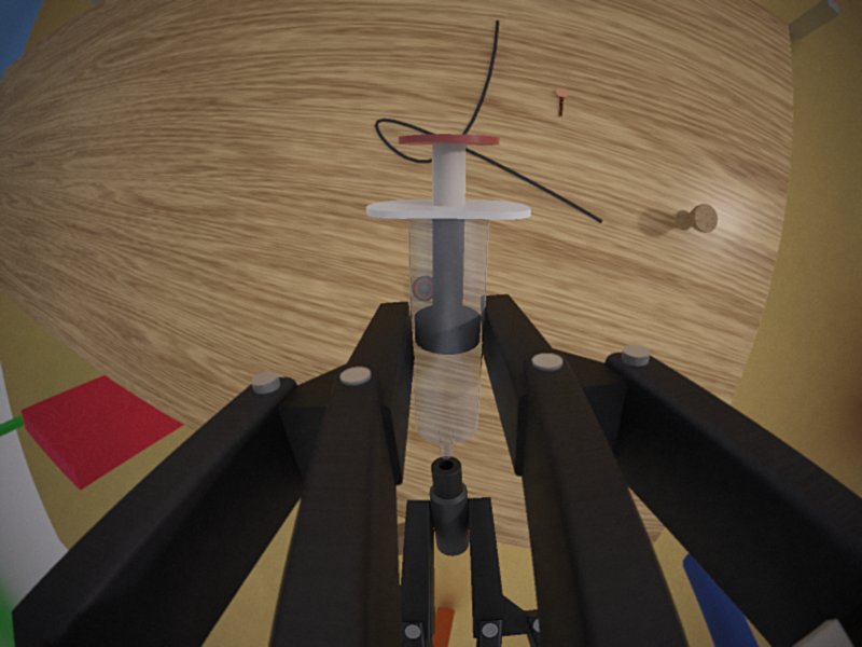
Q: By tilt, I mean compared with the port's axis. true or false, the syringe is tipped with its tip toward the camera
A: false

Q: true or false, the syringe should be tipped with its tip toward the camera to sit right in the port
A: true

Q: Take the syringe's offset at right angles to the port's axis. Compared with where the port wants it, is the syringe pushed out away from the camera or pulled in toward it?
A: Pushed out

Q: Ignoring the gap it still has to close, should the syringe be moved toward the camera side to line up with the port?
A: Yes

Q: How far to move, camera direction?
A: 1.2 mm toward the camera.

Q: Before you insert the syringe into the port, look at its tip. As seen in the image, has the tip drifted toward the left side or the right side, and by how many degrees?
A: The left side, 4 degrees
